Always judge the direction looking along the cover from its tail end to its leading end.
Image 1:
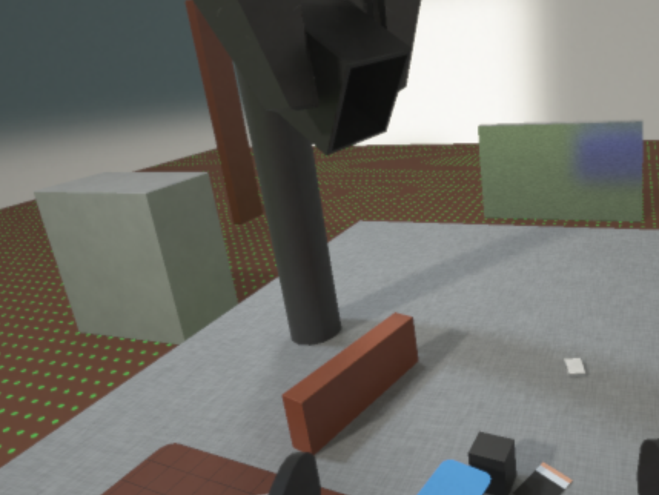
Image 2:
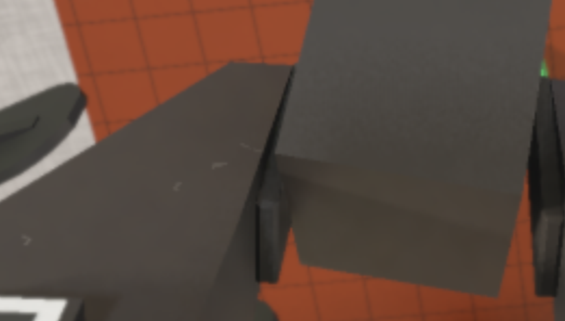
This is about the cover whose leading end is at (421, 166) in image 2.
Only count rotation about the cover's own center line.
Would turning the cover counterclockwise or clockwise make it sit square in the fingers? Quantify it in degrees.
7° counterclockwise
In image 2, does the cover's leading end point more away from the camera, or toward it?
away
